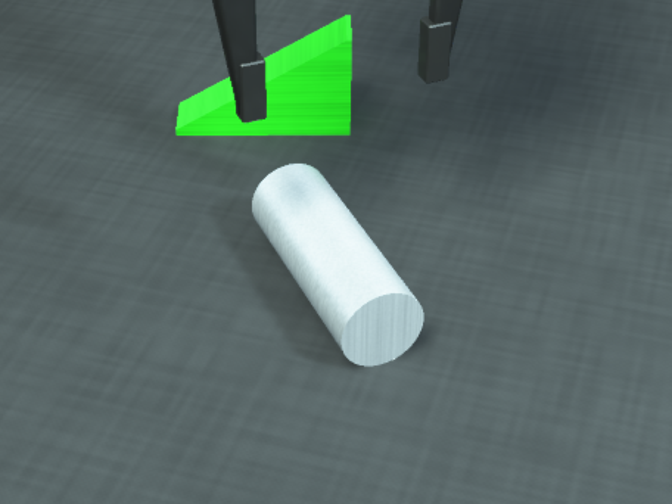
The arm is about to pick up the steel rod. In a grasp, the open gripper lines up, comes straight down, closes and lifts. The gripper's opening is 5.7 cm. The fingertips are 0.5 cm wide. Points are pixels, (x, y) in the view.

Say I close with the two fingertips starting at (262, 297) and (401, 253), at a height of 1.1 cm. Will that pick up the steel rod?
Yes
